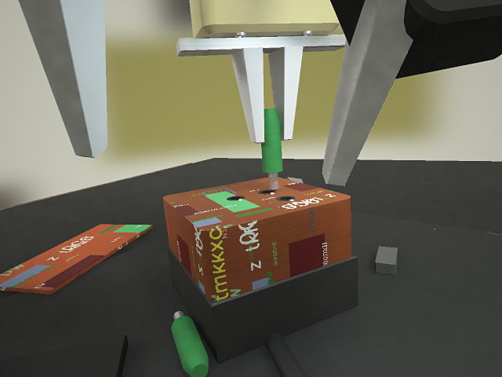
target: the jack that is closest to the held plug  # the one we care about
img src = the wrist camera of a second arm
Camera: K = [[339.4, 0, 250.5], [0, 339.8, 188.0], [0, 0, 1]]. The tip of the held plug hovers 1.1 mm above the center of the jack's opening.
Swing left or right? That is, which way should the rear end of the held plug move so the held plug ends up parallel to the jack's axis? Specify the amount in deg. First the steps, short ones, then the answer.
Lower end at (274,189)
30 mm back along its center line: (270,137)
If it were straight, that would be at (270,137)
The difference has a component of 0.2 px right
At about 1.81 px/mm, that's 0.2 / 1.81 = 0.1 mm
Its rear end leans asin(0.1 / 30) = 0° that way
So: 0 degrees
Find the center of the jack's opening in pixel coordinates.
(267,192)
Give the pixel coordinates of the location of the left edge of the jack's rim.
(261,192)
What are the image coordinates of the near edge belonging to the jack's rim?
(267,193)
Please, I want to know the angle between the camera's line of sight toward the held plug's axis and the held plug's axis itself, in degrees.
76 degrees
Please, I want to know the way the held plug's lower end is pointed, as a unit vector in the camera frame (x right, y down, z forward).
[0.08, 0.97, 0.23]
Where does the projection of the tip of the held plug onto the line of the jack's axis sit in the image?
(267,190)
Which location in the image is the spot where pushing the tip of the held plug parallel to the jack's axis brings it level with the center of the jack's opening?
(274,191)
